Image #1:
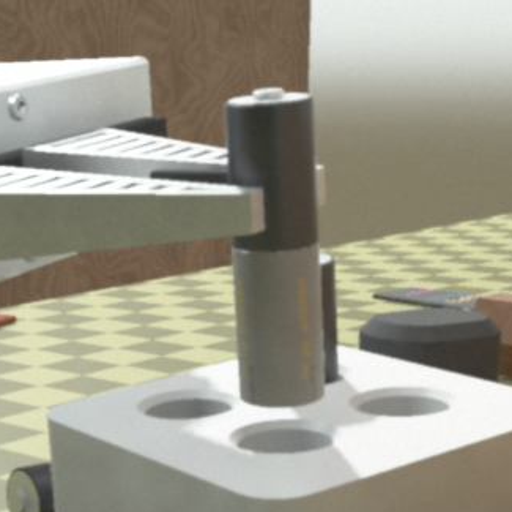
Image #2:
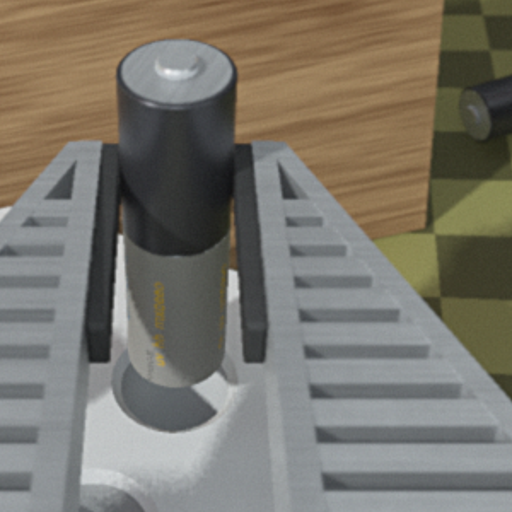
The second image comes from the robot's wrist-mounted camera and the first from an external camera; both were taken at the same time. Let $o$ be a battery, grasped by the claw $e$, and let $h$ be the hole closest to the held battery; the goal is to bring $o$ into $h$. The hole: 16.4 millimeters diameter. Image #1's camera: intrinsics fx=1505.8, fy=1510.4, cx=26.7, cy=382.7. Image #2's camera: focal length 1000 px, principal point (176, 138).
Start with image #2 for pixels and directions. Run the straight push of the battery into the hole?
Yes. It's lined up and straight, so slide it straight in.
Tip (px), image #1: (281, 397)
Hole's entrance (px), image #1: (284, 435)
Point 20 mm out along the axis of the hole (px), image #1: (279, 321)
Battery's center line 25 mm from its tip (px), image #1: (275, 251)
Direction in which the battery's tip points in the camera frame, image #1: [0.09, 0.96, 0.26]
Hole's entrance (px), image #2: (174, 379)
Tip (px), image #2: (176, 349)
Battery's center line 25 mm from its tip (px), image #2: (176, 226)
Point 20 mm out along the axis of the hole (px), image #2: (174, 288)
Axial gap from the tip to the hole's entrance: 7 mm
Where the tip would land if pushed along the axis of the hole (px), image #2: (176, 379)
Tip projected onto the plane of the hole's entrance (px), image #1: (283, 436)
